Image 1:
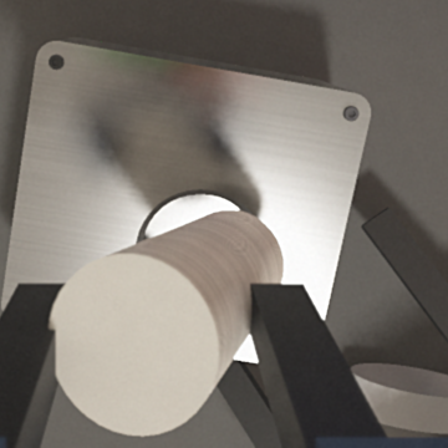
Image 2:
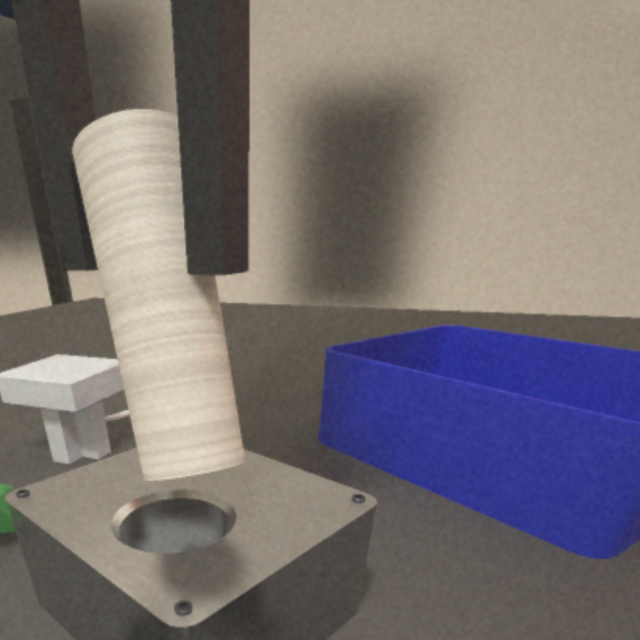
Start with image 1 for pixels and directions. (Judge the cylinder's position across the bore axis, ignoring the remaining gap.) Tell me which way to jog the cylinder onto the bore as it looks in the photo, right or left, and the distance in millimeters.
Left, 7.1 millimeters
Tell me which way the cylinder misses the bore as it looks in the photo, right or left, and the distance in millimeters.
Right, 7.1 millimeters
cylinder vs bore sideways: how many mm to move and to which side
7.1 mm, left
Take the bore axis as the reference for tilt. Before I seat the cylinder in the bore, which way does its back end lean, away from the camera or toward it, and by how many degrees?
Toward the camera, by 14 degrees.
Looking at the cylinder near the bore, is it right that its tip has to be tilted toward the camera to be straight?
Yes
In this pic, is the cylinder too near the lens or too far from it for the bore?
Too near
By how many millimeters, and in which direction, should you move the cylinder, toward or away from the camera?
1.2 mm away from the camera
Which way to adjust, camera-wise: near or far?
Far.
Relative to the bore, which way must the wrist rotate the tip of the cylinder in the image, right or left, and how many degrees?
Left, 15 degrees
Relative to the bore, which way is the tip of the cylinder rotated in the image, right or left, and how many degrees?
Right, 15 degrees
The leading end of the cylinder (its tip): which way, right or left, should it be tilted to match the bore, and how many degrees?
Left, 15°
